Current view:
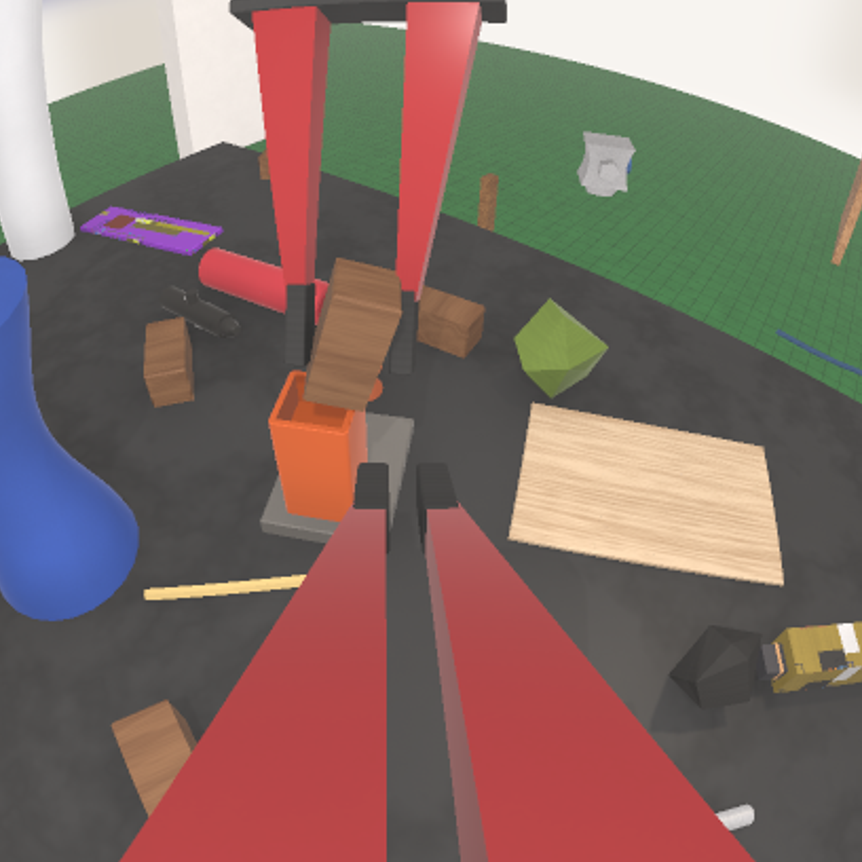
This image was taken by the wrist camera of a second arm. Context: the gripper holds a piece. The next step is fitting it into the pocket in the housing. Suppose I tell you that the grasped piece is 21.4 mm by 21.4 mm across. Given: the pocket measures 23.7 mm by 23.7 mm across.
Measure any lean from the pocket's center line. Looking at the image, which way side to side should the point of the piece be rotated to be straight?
Right
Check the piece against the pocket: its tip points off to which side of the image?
Left
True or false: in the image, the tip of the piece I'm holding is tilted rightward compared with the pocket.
False
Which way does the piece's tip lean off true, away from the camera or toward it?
Away
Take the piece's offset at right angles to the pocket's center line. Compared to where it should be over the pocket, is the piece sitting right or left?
right
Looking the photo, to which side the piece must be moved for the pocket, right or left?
Left
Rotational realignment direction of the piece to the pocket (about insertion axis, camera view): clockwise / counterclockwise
clockwise
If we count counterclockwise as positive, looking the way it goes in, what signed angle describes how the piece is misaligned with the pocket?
11°
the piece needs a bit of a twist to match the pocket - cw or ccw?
cw
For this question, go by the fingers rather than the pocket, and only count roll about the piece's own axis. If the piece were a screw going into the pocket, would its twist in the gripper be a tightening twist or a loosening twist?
It would be a loosening twist of 12 degrees.
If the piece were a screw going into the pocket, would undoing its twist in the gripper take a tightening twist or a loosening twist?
It would take a tightening twist of 12 degrees.
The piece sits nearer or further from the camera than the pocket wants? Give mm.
Further, 2.8 mm.
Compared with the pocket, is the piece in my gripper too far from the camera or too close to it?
It's too far from the camera.
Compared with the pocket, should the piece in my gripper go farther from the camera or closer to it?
It should go closer to the camera.
